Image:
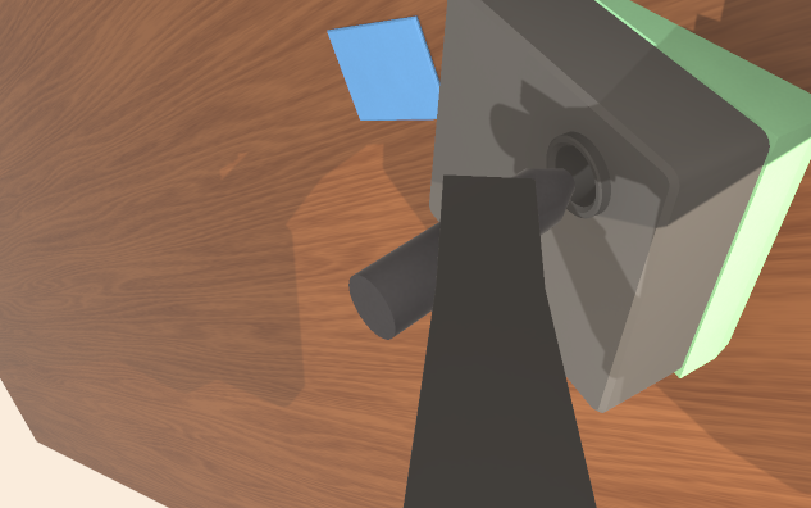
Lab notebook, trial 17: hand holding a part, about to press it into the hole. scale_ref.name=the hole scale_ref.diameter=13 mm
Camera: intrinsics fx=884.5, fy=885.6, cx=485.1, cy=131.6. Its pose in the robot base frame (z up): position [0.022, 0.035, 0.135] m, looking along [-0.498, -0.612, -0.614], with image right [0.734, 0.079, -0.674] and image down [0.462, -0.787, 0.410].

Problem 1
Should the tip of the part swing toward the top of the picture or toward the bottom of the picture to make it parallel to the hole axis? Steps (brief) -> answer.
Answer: Tip at (564, 180)
30 mm back along its center line: (450, 255)
If it were straight, that would be at (431, 233)
The difference has a component of 27.2 px toward the bottom of the picture
At about 5.76 px/mm, that's 27.2 / 5.76 = 4.7 mm
Its back end leans asin(4.7 / 30) = 9° that way, so its tip points toward the top of the picture
Answer: Down
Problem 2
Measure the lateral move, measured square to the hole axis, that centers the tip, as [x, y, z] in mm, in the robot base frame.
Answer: [-2.9, -3.4, -0.7]
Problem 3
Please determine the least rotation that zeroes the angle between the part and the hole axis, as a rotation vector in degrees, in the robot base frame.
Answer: [-2, -11, 0]
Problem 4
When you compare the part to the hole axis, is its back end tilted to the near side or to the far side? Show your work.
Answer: If it were straight, the part would be seen about 57° from end-on
It's seen about 52° from end-on
Its back end leans 57 - 52 = 5° to the near side, so its tip points to the far side
Answer: Near side
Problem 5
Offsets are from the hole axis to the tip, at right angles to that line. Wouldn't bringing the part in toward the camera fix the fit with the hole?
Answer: No
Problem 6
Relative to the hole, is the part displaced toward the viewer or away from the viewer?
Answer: Toward the viewer
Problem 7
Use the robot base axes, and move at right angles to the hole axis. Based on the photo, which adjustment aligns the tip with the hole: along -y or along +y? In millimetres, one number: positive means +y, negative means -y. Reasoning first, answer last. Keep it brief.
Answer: Move toward the bottom of the picture ≈ -0.1 mm, along [0.74, -0.65, 0.18]
Move to the far side ≈ 4.5 mm, along [-0.63, -0.76, -0.15]
y: -0.1 × -0.65 + 4.5 × -0.76 = -3.4 mm
Answer: -3.4
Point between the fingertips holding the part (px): (485, 229)
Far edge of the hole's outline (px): (555, 184)
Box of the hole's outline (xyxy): [551, 146, 592, 208]
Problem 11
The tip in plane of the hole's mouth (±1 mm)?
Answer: No
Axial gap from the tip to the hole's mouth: 4.7 mm
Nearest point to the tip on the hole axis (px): (553, 184)
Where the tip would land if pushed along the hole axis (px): (583, 173)
